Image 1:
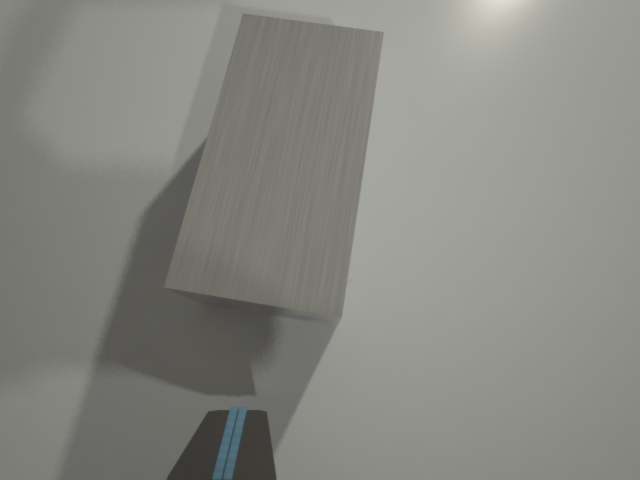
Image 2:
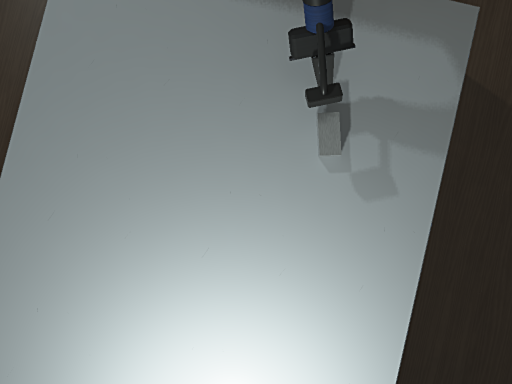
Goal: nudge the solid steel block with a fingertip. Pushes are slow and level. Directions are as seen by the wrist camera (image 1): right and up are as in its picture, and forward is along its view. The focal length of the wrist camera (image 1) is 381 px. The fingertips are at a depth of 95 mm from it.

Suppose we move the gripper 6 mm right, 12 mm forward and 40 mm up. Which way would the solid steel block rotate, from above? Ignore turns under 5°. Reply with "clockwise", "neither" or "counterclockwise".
neither
